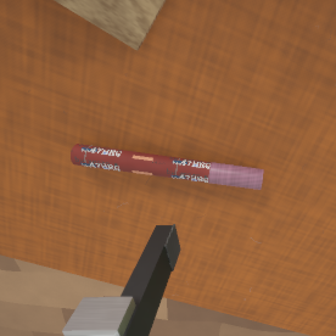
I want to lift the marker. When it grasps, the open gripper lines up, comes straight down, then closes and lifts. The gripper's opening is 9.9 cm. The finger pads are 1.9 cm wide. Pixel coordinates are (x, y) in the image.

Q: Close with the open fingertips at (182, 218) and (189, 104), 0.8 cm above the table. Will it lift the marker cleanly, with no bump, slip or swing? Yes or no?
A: Yes
